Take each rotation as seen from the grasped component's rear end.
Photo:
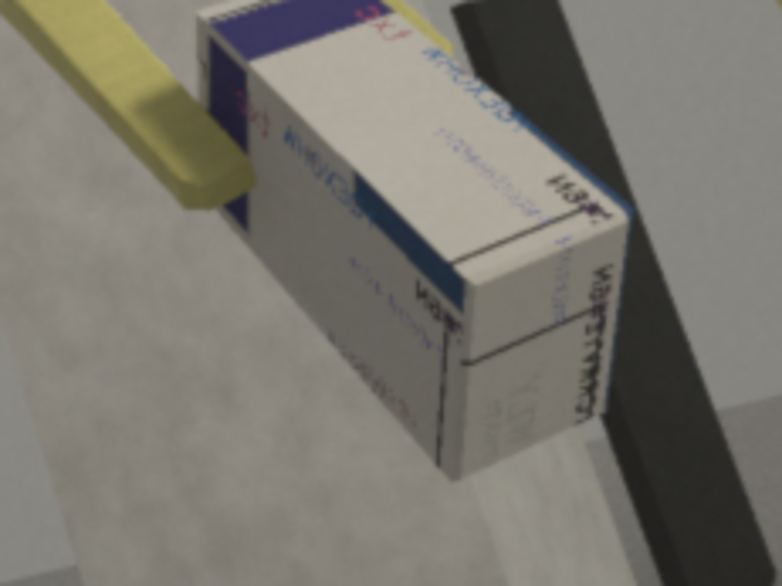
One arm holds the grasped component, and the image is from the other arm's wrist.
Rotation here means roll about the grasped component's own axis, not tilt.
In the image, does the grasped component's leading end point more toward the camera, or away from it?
toward
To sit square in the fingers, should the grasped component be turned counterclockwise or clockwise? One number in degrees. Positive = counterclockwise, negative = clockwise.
-8.8
